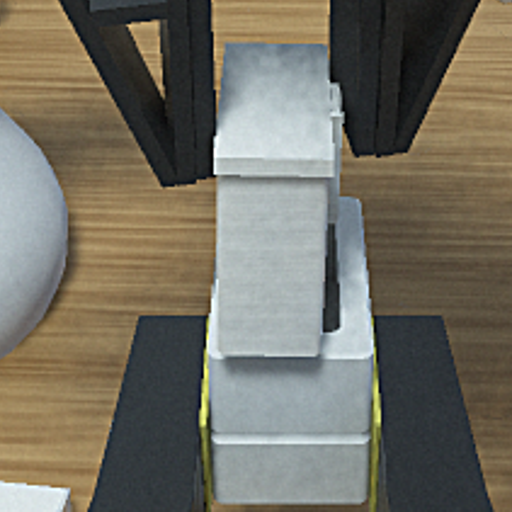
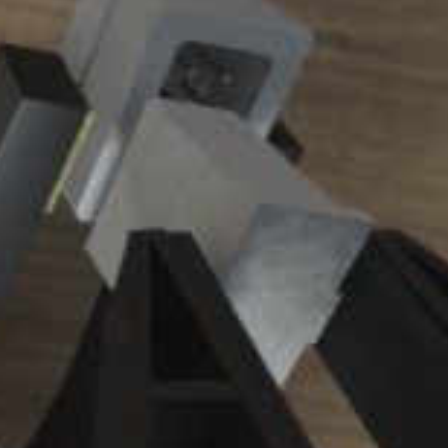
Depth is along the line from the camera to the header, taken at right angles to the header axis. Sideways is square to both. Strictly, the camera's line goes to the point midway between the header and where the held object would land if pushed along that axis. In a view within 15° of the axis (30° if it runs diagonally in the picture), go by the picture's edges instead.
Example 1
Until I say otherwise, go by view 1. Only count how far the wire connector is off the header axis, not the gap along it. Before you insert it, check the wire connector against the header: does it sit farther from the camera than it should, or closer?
Closer
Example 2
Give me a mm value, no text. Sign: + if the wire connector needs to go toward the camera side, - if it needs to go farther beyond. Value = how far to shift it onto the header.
-5.9
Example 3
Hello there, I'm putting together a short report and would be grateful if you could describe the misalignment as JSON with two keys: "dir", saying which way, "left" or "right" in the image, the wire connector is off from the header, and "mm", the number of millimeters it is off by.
{"dir": "left", "mm": 2.3}
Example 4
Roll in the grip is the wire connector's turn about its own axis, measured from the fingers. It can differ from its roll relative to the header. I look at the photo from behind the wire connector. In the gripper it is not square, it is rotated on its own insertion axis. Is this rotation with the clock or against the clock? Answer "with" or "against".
with
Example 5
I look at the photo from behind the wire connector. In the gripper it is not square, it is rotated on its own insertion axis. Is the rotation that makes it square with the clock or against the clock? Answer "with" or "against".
against
